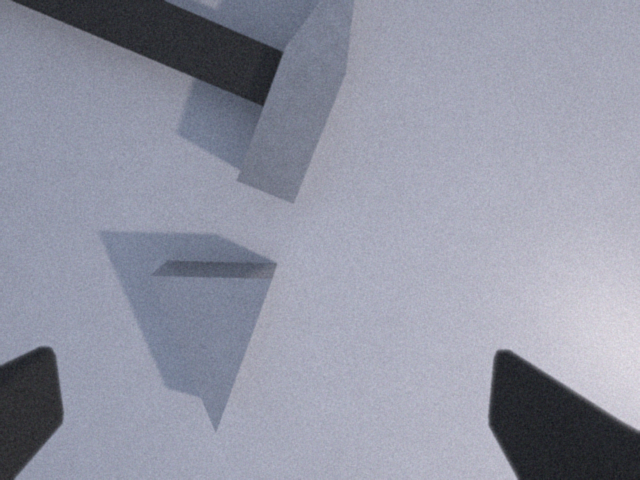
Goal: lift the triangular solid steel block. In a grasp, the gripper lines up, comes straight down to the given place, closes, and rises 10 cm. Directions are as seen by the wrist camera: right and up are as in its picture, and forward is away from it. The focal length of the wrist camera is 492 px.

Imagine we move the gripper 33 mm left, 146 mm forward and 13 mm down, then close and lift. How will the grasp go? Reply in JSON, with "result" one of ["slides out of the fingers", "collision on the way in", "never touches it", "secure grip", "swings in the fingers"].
{"result": "secure grip"}
